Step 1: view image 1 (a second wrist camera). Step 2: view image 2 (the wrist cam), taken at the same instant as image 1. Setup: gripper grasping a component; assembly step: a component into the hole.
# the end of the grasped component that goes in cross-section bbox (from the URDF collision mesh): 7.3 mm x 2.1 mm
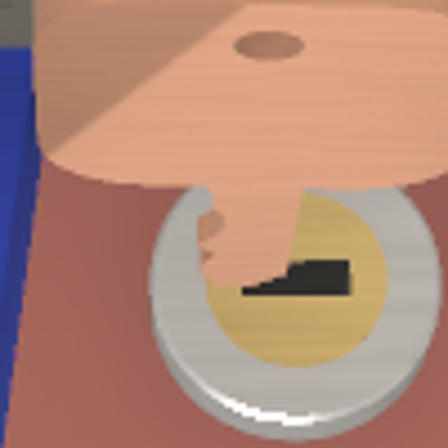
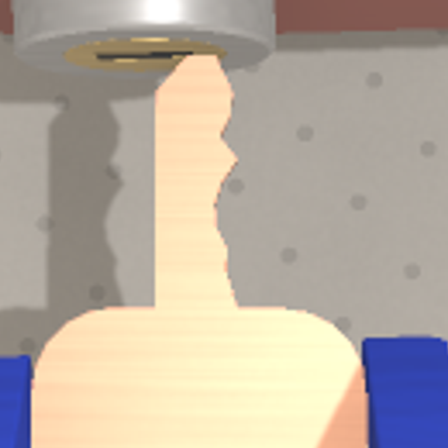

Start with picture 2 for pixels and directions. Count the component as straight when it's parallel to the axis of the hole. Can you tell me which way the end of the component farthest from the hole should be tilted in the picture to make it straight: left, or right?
Right
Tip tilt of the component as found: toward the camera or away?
As found, the tip is tilted 2° toward the camera.
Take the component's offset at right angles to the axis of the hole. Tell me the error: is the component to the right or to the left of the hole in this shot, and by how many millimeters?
To the right, 4.6 millimeters
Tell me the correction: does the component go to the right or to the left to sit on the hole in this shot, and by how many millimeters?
To the left, 4.6 millimeters
